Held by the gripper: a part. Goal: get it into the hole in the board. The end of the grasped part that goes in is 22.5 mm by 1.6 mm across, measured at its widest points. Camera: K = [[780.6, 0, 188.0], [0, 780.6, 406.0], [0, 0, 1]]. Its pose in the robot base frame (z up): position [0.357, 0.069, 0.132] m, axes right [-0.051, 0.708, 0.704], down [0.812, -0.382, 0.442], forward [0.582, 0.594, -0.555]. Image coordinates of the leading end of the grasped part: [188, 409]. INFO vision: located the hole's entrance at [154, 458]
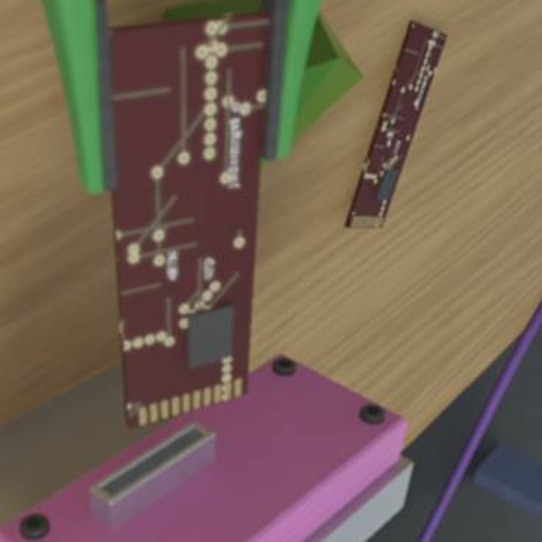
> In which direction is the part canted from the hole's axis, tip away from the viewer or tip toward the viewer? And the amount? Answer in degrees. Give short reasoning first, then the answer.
If it were straight, the part would be seen about 51° from end-on
It's seen about 51° from end-on
Its rear end leans 51 - 51 = 0°
Answer: 0°

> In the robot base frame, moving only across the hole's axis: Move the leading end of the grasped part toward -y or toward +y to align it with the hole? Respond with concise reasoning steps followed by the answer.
Move to the right ≈ -6.1 mm, along [-0.05, 0.73, 0.68]
Move away from the viewer ≈ 3.2 mm, along [-0.05, 0.68, -0.73]
y: -6.1 × 0.73 + 3.2 × 0.68 = -2.3 mm
Answer: -y

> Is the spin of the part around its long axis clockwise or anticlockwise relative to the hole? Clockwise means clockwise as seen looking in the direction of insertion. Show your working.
Across its tip, its midline runs from [127, 427] to [245, 392]
Matched to the hole, that would run from [139, 439] to [232, 381]
So it's rolled about 19° clockwise
Answer: clockwise

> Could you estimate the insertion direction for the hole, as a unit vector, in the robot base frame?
[1.00, 0.07, 0.00]

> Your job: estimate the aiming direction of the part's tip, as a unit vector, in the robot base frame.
[1.00, 0.07, 0.00]

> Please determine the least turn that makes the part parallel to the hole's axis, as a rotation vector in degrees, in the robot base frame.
[0, 0, 0]

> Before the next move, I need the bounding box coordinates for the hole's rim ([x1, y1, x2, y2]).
[100, 425, 205, 494]

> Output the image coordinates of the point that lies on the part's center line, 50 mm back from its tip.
[187, 116]

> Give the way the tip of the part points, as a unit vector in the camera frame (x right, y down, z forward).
[0.00, 0.78, 0.62]

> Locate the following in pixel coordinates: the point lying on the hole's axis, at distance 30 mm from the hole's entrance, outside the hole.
[149, 322]

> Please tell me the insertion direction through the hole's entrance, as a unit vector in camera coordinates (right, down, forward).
[0.00, 0.78, 0.62]

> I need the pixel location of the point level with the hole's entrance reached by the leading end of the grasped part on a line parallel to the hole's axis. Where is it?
[188, 469]

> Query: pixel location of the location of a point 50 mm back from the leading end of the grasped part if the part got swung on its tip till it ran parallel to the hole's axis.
[187, 116]

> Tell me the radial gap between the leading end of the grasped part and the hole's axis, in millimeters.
6.9 mm
